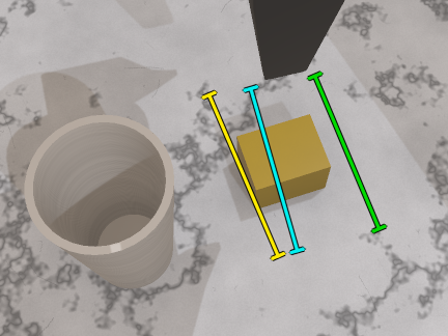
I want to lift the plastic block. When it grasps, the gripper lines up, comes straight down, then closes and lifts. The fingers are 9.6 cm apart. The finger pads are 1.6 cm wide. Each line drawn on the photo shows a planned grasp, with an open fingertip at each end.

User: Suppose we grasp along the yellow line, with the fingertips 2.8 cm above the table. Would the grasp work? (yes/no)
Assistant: yes
